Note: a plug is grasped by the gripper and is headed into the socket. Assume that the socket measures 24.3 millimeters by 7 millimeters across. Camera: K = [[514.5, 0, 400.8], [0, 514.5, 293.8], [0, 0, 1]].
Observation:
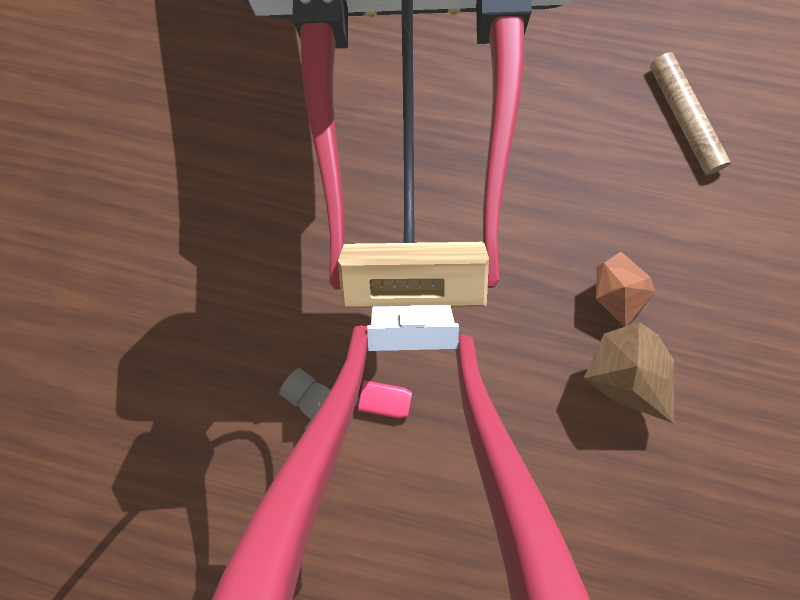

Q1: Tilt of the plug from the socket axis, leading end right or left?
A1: Left
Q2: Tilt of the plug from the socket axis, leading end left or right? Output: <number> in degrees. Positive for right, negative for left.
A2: -3
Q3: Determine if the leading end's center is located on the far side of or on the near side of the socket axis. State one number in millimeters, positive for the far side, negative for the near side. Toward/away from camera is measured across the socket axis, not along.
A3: 3
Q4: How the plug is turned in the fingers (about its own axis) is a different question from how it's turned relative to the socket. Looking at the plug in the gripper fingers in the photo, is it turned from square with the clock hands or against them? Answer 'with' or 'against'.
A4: against
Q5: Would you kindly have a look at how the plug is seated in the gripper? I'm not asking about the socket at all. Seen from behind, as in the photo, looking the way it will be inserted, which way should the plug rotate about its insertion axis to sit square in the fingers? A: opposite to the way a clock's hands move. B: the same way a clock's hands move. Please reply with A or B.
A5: B
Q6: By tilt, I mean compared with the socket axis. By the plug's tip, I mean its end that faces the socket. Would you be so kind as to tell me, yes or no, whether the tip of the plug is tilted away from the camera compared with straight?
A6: Yes
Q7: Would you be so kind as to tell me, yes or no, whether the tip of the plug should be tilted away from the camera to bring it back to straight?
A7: No
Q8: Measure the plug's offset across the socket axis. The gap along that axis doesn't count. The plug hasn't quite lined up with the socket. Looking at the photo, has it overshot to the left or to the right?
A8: It has overshot to the right.
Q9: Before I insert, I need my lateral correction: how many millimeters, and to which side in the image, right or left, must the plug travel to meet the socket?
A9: 2 mm, left
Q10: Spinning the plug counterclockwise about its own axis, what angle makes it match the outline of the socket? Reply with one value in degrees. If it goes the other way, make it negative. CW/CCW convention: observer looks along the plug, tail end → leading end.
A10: 1
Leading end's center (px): (411, 315)
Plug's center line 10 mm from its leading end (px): (412, 330)
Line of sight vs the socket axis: 26°
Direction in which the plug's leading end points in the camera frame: [-0.02, -0.42, 0.91]
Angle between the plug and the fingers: 4°
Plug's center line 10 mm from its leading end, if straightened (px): (410, 331)
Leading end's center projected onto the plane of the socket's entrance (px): (411, 296)
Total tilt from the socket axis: 4°
